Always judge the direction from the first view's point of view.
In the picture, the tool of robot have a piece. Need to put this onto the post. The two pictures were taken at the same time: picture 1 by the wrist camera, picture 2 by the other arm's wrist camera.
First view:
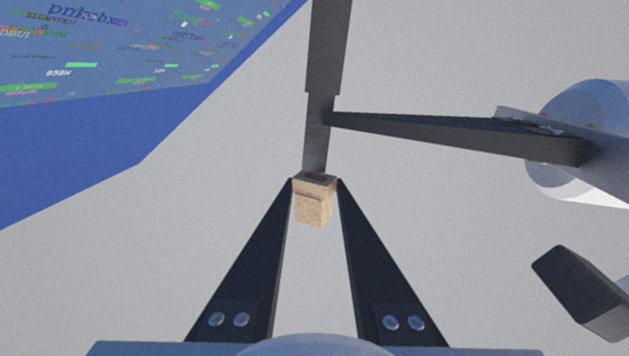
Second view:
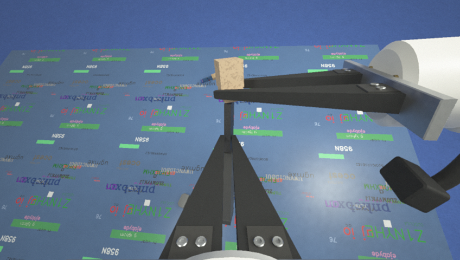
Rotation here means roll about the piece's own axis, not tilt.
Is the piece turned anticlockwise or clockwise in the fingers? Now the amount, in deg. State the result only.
clockwise, 27°
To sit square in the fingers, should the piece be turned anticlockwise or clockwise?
anticlockwise
